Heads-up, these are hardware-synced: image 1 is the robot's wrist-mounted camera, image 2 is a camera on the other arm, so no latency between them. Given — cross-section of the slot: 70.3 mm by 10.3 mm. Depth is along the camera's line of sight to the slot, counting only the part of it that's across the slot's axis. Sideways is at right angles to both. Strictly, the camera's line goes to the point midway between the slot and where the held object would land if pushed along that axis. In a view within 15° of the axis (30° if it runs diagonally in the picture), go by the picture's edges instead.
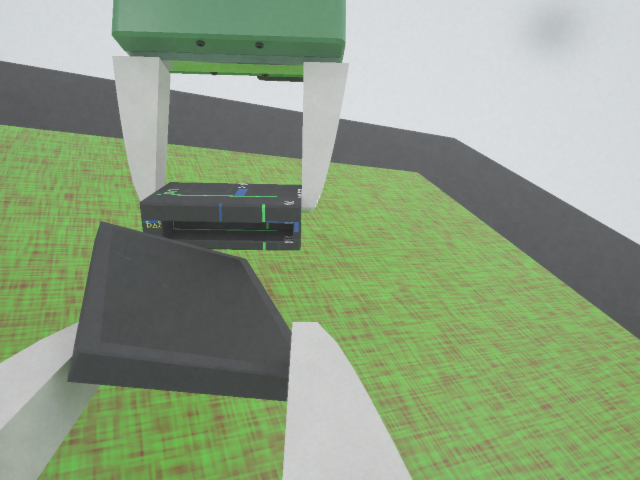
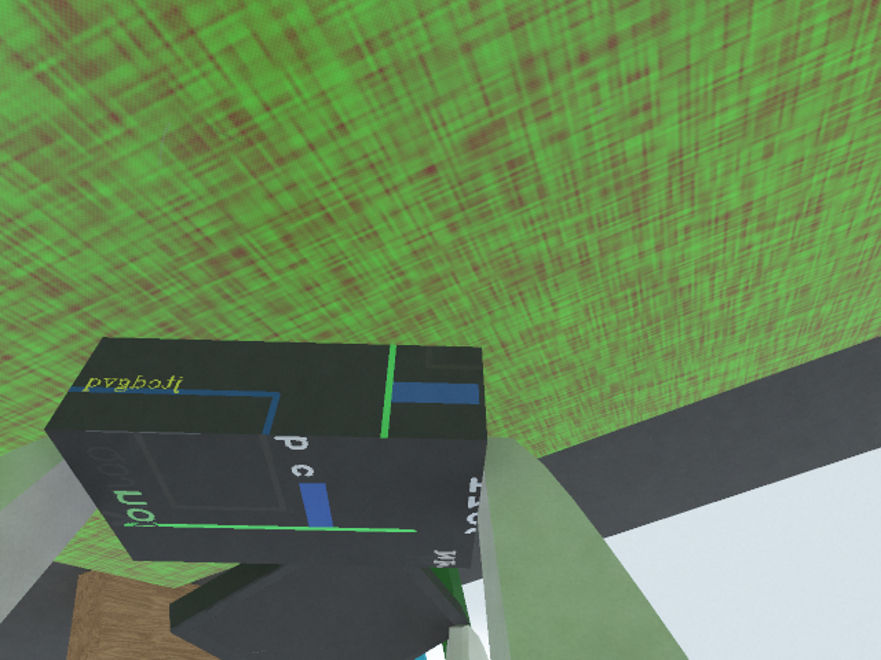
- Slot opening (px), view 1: (228, 231)
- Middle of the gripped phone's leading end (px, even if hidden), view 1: (176, 249)
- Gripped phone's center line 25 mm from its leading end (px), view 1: (181, 271)
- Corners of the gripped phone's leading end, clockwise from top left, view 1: (101, 222), (244, 259), (239, 273), (96, 239)
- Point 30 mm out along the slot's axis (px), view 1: (217, 251)
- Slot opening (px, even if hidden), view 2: (325, 513)
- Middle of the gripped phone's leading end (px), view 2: (269, 559)
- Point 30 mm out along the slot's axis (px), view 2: (335, 564)
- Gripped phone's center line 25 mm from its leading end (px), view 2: (308, 590)
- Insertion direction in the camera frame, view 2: [0.03, -0.74, -0.67]
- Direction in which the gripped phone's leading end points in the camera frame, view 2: [-0.33, -0.68, -0.66]
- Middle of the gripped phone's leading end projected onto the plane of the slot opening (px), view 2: (253, 510)
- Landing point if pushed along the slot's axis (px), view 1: (191, 231)

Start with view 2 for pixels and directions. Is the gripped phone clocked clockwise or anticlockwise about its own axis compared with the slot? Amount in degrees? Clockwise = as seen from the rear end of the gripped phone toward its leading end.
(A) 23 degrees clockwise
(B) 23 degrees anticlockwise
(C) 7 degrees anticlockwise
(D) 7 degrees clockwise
A

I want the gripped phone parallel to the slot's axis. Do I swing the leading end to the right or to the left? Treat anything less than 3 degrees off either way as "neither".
Right

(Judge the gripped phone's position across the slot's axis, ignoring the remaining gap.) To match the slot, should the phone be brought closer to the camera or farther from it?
Closer

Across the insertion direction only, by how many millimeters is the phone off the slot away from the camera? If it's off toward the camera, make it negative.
+8.4 mm

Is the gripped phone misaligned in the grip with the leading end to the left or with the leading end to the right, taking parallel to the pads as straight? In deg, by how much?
21 degrees left

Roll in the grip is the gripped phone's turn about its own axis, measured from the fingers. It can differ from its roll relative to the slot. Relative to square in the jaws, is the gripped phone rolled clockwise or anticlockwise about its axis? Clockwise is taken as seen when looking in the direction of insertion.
Clockwise

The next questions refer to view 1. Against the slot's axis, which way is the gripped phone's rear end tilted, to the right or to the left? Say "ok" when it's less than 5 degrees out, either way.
Right

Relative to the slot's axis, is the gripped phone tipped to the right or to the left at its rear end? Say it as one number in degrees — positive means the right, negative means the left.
21
